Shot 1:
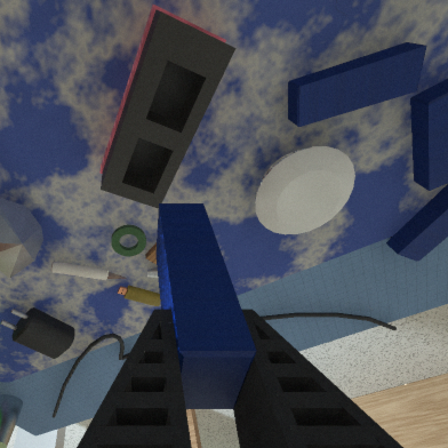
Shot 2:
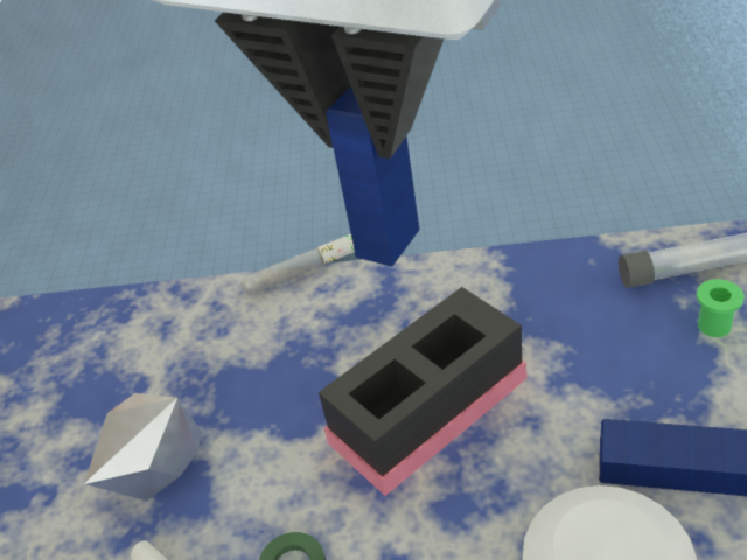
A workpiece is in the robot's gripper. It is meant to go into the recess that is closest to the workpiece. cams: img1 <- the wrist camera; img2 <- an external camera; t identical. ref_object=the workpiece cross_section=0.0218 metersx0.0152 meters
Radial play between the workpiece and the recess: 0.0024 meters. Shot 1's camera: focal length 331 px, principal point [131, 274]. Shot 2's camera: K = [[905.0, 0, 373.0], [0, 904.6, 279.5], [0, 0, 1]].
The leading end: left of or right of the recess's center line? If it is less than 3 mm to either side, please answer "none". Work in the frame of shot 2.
right
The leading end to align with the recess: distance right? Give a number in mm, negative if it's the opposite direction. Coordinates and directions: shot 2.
-9.8
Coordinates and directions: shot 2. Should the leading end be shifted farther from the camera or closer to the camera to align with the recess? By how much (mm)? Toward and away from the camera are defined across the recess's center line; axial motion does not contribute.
2.7 mm closer
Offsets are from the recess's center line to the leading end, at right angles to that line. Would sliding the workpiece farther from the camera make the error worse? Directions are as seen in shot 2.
Yes
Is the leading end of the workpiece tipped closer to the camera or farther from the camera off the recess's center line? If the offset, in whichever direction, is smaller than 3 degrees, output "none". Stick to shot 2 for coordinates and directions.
none
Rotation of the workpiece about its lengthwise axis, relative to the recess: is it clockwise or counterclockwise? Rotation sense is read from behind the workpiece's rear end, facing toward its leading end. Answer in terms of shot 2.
counterclockwise
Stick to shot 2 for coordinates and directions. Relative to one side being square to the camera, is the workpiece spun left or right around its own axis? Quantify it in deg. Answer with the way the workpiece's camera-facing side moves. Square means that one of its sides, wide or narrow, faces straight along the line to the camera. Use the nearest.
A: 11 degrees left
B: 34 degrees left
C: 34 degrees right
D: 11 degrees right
B
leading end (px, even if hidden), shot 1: [178, 229]
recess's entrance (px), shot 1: [146, 167]
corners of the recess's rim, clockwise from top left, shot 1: [138, 137], [173, 150], [153, 193], [121, 182]
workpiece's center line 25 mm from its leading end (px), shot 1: [187, 273]
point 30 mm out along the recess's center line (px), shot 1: [150, 191]
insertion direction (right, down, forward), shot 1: [-0.02, -0.65, 0.76]
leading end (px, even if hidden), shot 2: [388, 245]
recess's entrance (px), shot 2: [386, 388]
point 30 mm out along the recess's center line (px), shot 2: [378, 339]
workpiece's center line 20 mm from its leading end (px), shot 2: [380, 202]
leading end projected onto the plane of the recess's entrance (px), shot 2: [409, 379]
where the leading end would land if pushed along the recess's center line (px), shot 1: [159, 152]
